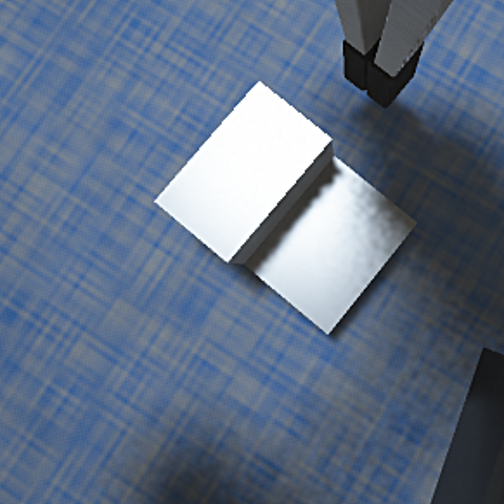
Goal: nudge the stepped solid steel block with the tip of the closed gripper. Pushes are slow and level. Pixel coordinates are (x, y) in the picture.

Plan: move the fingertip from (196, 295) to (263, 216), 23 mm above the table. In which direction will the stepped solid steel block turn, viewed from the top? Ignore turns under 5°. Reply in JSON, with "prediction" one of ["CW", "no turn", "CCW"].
{"prediction": "no turn"}
